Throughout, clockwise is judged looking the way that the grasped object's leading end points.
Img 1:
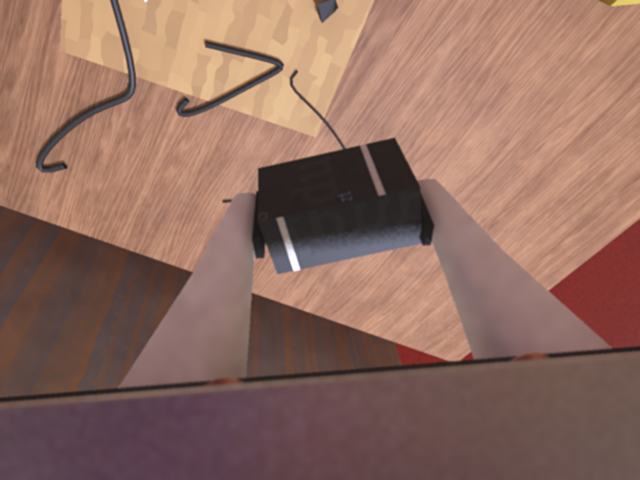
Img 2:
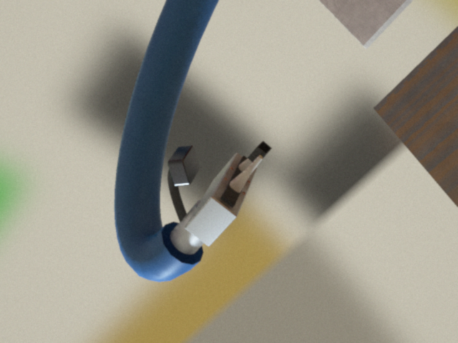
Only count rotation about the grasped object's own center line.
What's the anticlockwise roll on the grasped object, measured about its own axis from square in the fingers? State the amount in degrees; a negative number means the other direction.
8
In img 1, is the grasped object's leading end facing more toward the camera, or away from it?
Away
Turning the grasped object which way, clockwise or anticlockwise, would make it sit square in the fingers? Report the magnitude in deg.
8° clockwise
